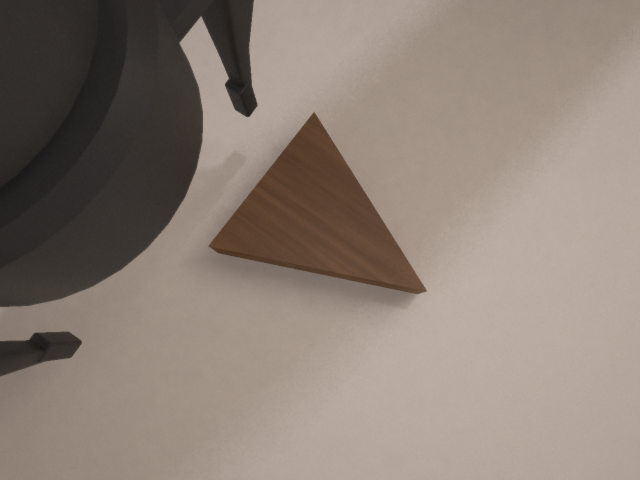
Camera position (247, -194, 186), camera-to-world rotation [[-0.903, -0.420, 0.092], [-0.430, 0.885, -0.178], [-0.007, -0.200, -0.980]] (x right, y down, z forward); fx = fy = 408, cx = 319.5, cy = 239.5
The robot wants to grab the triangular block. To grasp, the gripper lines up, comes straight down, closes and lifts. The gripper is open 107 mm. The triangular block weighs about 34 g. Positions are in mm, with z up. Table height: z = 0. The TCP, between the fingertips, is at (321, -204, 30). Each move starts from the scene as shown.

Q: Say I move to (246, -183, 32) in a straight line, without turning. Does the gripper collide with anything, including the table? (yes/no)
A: no

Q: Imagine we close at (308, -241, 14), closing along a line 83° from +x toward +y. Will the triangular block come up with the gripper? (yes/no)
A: no

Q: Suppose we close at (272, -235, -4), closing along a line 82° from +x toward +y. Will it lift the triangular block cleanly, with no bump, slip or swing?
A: No

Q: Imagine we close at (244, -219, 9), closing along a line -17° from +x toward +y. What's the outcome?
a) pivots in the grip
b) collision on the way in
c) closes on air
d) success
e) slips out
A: b

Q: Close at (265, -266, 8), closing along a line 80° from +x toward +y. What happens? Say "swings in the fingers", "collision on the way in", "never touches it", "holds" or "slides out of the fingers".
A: collision on the way in
